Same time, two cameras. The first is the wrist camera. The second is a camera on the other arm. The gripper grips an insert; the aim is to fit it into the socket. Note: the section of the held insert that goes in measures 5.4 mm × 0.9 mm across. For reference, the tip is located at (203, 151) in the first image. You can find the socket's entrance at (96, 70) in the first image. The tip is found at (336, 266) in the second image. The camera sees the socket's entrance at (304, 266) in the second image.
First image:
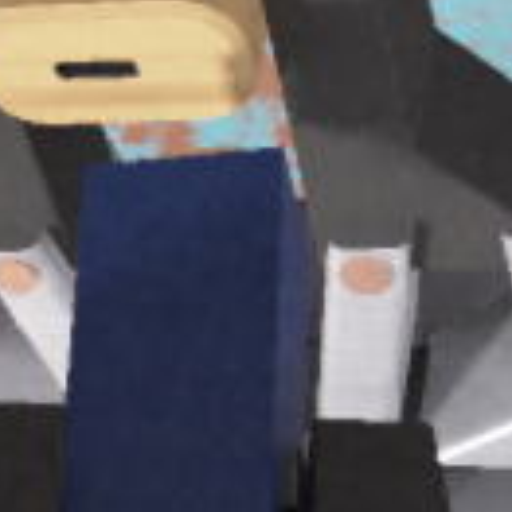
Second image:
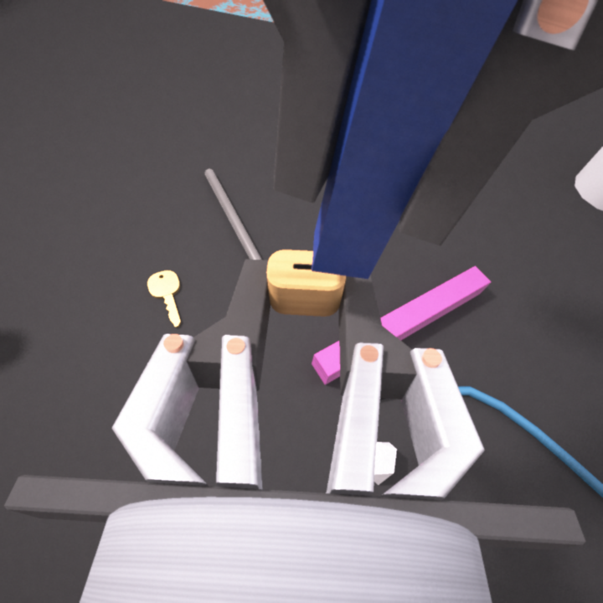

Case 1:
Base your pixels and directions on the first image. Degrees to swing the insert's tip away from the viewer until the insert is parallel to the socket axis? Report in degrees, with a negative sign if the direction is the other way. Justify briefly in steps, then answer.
If it were straight, the insert would be seen about 55° from end-on
It's seen about 53° from end-on
Its tail end leans 55 - 53 = 2° toward the viewer, so its tip points away from the viewer
Answer: -2

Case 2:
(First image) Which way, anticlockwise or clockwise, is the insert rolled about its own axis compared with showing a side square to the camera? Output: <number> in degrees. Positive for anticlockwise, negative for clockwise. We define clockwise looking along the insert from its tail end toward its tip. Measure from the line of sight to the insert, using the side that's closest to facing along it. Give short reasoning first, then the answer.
Across its tip, its midline runs from (167, 154) to (240, 147)
Square to the camera, that would run from (166, 149) to (241, 153)
So it's rolled about 14° anticlockwise
Answer: +14

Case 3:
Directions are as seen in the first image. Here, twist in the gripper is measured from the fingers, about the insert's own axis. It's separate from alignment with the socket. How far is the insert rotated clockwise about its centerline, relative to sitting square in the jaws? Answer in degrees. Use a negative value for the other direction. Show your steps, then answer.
Across its tip, its midline runs from (167, 154) to (240, 147)
Square in the fingers, that would run from (166, 149) to (241, 153)
So it's rolled about 14° anticlockwise
Answer: -14

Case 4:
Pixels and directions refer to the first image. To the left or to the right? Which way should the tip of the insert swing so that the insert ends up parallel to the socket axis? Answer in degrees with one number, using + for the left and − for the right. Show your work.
Tip at (203, 151)
20 mm back along its center line: (191, 391)
If it were straight, that would be at (160, 391)
The difference has a component of 29.5 px to the right
At about 14.58 px/mm, that's 29.5 / 14.58 = 2.0 mm
Its tail end leans asin(2.0 / 20) = 6° that way, so its tip points to the left
Answer: -6

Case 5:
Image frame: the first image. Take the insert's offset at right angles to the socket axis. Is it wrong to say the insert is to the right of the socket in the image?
No
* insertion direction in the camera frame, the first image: [0.16, -0.92, 0.35]
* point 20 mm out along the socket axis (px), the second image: (306, 215)
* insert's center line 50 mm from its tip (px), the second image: (412, 60)
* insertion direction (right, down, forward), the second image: [-0.02, 0.50, 0.87]
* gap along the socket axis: 5.3 mm
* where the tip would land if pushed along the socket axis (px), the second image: (334, 277)
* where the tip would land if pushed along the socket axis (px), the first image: (214, 92)

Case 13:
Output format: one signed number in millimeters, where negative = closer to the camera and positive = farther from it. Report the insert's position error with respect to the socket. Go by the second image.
-2.5

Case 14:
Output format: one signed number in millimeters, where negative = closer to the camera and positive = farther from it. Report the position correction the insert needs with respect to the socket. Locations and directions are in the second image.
2.5
